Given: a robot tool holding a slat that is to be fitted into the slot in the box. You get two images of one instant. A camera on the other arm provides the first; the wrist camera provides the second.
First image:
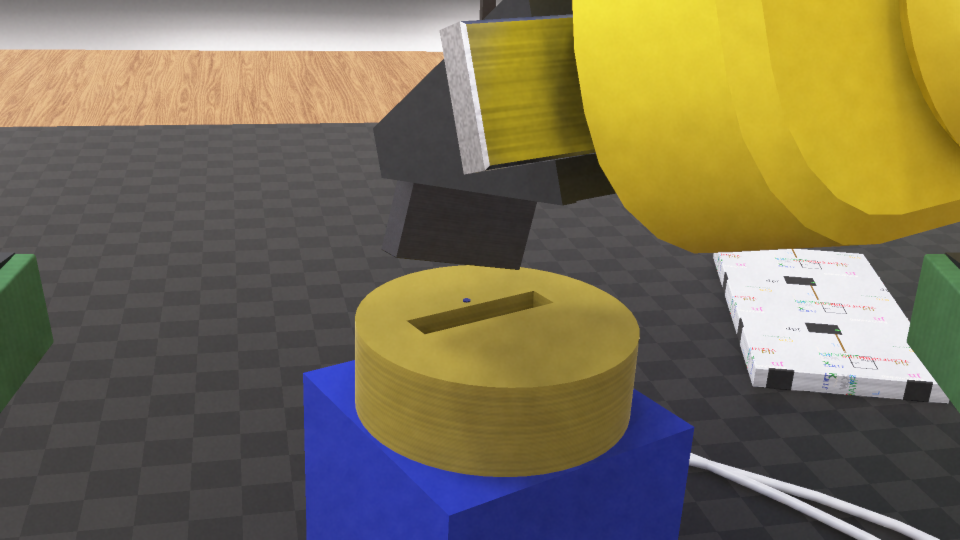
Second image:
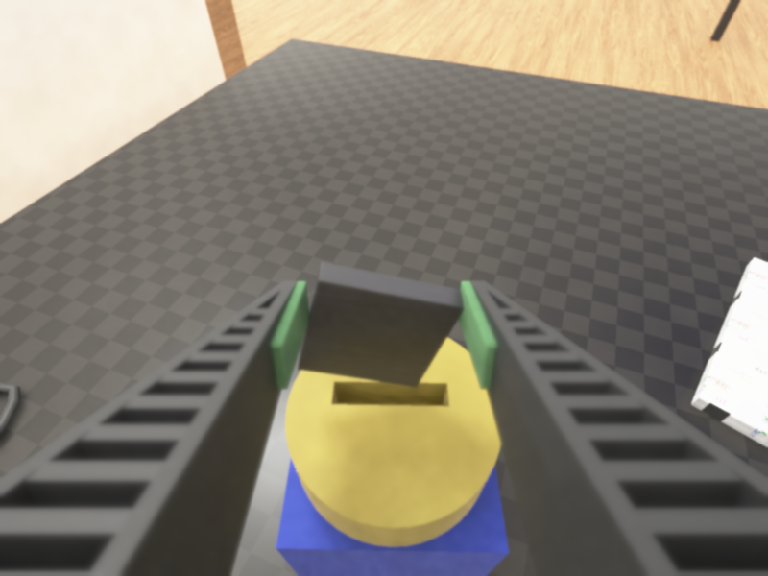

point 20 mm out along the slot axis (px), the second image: [391, 360]
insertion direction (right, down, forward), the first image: [-0.05, 0.92, 0.38]
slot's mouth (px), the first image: [482, 311]
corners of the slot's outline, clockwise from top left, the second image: [333, 381], [447, 383], [449, 406], [331, 404]
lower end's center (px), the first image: [452, 260]
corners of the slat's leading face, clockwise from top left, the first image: [381, 249], [503, 262], [519, 270], [396, 258]
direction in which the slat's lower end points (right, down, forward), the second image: [-0.27, 0.68, 0.68]
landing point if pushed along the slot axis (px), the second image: [360, 395]
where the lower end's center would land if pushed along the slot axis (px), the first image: [450, 320]
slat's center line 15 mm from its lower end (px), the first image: [467, 199]
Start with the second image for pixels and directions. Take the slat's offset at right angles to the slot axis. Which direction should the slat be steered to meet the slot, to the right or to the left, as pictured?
It should be steered to the right.
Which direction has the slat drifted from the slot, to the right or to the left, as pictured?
It has drifted to the left.
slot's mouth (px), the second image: [390, 393]
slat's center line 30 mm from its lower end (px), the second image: [385, 305]
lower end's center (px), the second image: [358, 369]
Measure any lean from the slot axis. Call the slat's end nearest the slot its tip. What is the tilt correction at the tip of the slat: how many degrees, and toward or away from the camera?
2.1° away from the camera
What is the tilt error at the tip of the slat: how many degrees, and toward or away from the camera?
2.1° toward the camera
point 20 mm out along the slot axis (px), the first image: [486, 236]
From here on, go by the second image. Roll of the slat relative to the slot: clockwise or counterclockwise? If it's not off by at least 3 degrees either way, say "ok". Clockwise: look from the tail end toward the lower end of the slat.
ok
